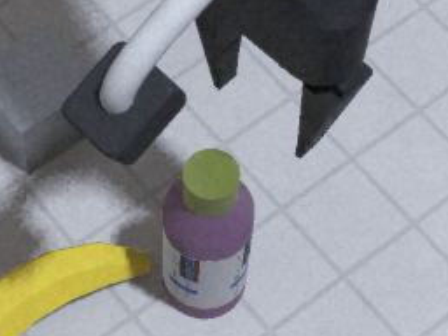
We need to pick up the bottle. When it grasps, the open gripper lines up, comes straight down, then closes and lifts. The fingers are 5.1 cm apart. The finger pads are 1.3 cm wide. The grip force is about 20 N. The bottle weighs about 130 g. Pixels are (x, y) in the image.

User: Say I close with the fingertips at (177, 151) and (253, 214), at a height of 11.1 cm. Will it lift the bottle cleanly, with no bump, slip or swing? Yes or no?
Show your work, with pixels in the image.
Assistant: Way in: clear.
The fingers overlap it by 1.6 cm from their tips.
Width at the pads: 2.7 cm
Once gripped, the pads press on it head-on.
Weight: about 130 g
Center of mass: (206, 238), 0.4 cm horizontally from the middle of where it's gripped
The pads can hold that.
Answer: Yes
